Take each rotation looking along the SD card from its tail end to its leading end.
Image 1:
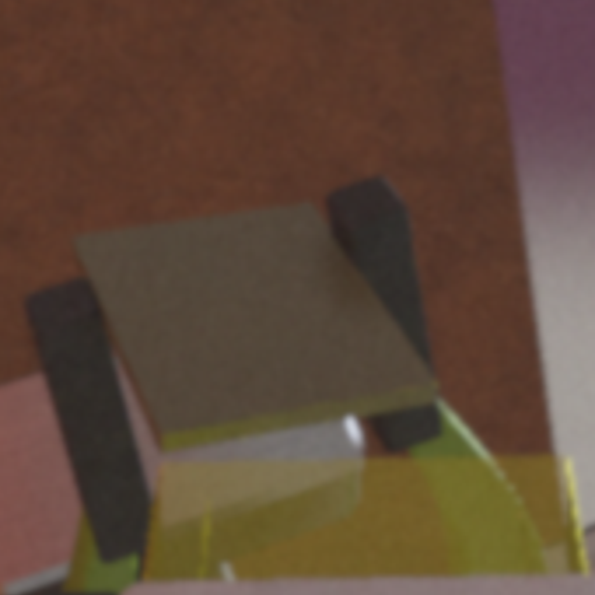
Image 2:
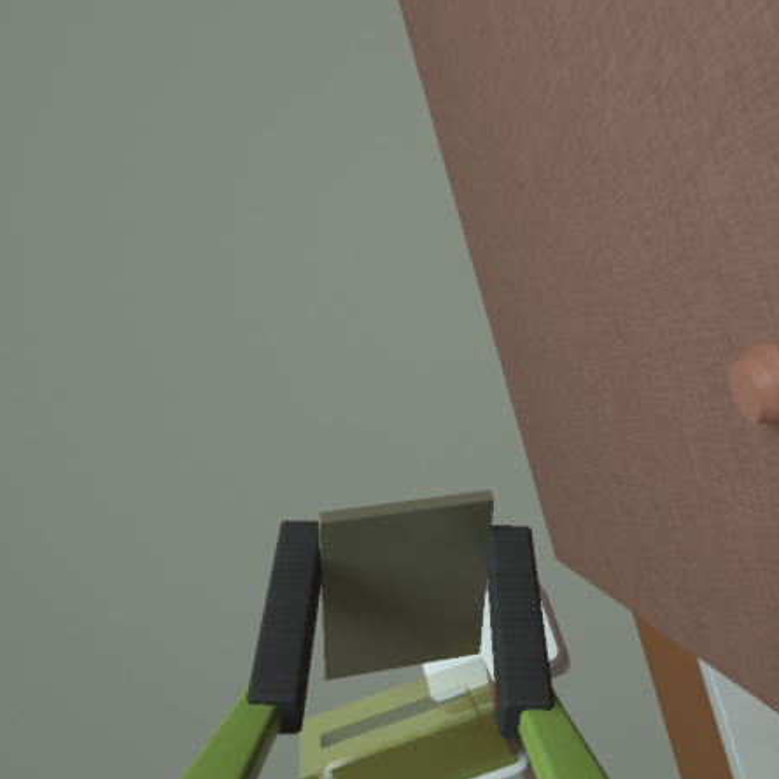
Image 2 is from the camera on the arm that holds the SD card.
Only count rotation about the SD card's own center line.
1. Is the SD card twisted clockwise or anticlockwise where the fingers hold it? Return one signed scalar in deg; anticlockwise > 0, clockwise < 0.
12

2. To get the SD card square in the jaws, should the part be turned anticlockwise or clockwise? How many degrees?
clockwise, 12°
